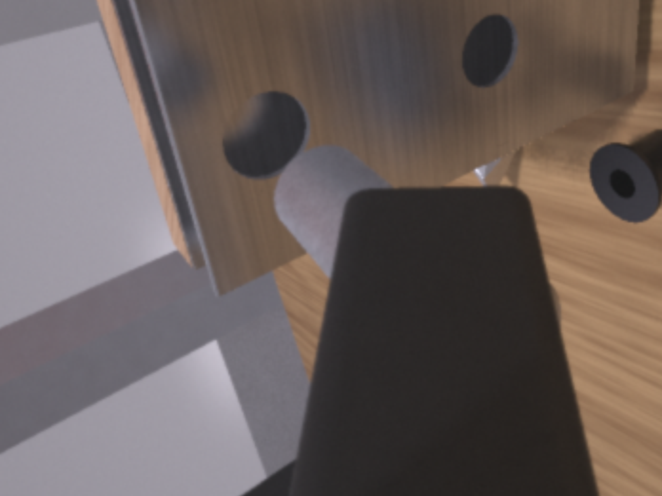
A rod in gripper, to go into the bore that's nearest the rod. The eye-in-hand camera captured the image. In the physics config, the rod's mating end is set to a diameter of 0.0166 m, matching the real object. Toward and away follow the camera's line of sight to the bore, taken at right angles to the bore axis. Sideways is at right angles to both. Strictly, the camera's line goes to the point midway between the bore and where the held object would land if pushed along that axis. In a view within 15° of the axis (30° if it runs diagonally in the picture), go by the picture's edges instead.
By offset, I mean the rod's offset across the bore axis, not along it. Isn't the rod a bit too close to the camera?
Yes

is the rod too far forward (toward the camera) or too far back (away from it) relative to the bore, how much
too far forward, 6.8 mm

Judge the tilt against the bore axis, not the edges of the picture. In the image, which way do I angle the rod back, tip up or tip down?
Tip down

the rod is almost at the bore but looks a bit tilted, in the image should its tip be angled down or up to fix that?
its tip should be angled down.

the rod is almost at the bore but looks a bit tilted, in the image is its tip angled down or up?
its tip is angled up.
